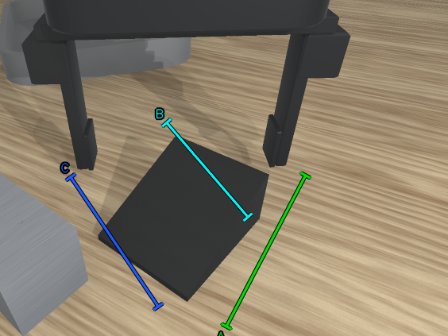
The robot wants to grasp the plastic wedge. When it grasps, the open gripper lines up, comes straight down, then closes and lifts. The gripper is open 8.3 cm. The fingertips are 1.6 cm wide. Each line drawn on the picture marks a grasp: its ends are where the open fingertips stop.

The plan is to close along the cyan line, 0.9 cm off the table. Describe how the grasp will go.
A finger hits the plastic wedge on the way in.
